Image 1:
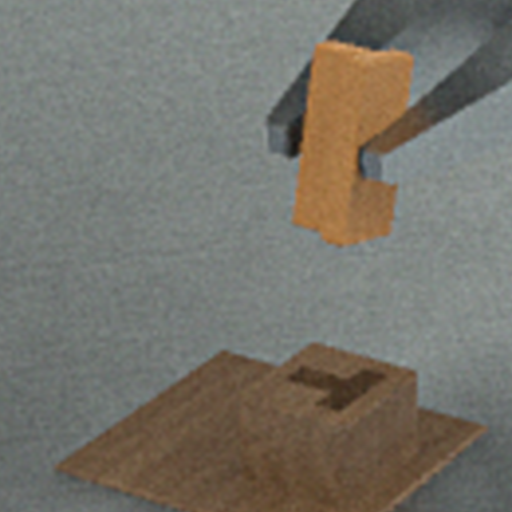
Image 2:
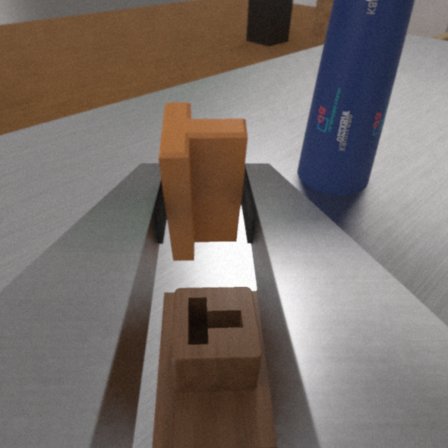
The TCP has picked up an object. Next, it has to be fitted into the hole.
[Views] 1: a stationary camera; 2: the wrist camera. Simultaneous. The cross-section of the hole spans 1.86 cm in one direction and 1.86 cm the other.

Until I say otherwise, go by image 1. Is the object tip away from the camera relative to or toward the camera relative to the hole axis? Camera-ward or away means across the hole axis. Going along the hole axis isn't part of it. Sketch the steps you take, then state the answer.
Image 1: tip at (333,232), hole at (329,383)
Image 2: tip at (205,235), hole at (215,319)
Let g be the gap along the axis, d the offset away from image 1's camera, and s the offset to the right in image 1
s ≈ 1.6 mm
In image 1 it looks 31.2 mm out along the axis: 0.88 g + 0.47 d = 31.2
In image 2 it looks 22.8 mm out along the axis: 0.58 g - 0.63 d - 0.52 s = 22.8
Solving: g = 37.2 mm, d = -3.3 mm
Answer: Toward

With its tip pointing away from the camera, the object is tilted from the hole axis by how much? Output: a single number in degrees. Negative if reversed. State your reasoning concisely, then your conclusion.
If it were straight, the object would be seen about 65° from end-on
It's seen about 76° from end-on
Its back end leans 76 - 65 = 11° away from the camera, so its tip points toward the camera
Answer: -11

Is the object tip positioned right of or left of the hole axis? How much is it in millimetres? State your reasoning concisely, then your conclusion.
Tip at (333,232), hole at (329,383)
Gap along the axis ≈ 37.1 mm
Pushed straight in, it lands at (336,389)
Its miss has a component of 7.6 px right
Scale that way ≈ 4.63 px/mm
Offset = 7.6 / 4.63 = 1.6 mm
Answer: Right, 1.6 mm

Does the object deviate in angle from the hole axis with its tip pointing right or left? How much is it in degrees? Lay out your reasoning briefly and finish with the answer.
Tip at (333,232)
30 mm back along its center line: (351,95)
If it were straight, that would be at (330,102)
The difference has a component of 21.0 px right
At about 4.74 px/mm, that's 21.0 / 4.74 = 4.4 mm
Its back end leans asin(4.4 / 30) = 8° that way, so its tip points left
Answer: Left, 8°
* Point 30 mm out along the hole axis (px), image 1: (326,257)
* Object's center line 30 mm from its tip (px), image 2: (204,160)
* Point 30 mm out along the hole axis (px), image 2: (216,256)
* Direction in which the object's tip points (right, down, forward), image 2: [0.01, 0.66, 0.75]
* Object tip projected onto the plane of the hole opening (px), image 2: (205,315)
